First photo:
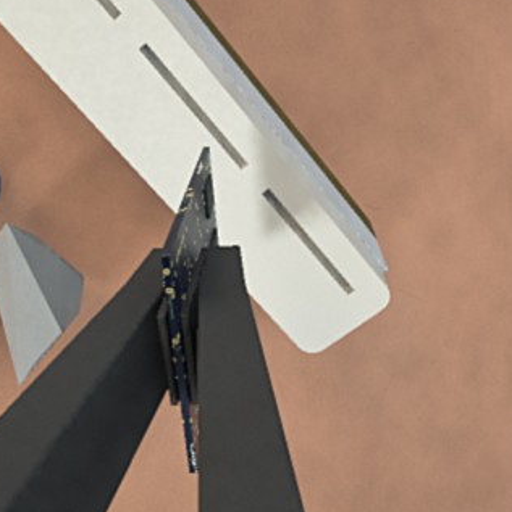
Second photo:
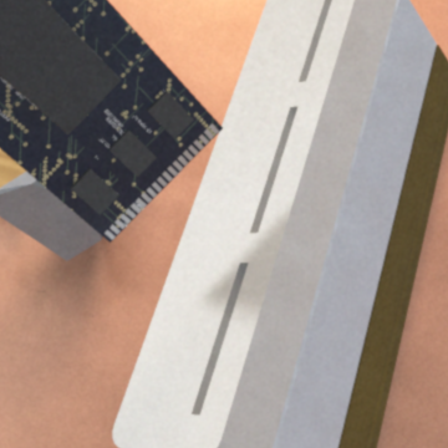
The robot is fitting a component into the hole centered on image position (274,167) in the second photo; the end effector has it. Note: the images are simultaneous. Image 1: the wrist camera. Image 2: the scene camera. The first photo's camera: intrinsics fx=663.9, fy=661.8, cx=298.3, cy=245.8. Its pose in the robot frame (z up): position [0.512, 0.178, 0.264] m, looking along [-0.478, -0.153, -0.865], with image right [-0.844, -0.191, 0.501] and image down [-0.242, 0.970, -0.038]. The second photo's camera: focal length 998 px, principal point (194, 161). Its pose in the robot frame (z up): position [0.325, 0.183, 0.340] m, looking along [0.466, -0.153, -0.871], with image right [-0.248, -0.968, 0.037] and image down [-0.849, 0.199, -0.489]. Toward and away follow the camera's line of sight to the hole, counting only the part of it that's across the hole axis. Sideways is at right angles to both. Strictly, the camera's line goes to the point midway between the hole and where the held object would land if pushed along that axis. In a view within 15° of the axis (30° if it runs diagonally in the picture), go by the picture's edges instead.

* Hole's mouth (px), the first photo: (195, 108)
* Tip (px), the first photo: (214, 226)
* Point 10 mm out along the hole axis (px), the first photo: (191, 115)
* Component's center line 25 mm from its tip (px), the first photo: (205, 265)
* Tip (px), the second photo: (165, 184)
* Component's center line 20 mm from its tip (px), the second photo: (122, 142)
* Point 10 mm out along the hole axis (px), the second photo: (257, 148)
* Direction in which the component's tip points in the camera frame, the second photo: [0.54, 0.56, 0.63]
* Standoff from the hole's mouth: 29.1 mm
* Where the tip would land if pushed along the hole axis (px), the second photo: (222, 239)
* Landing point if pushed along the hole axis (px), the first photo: (222, 192)

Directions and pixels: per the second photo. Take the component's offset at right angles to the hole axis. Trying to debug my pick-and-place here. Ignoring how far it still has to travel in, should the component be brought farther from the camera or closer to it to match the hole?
Farther

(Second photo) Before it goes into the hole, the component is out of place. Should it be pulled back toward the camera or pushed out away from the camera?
Pushed out

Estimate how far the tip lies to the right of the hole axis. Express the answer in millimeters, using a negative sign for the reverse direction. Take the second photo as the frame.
-25.5

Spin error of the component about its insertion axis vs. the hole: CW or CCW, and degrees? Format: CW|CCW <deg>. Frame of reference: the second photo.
CW 36

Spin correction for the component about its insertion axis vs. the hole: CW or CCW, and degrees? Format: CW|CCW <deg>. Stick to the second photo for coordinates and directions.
CCW 36

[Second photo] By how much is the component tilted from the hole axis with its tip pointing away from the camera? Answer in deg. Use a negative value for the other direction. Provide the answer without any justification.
0

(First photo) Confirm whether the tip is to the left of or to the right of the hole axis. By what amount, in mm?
15.7 mm right

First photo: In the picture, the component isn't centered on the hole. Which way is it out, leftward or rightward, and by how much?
Rightward, 15.7 mm
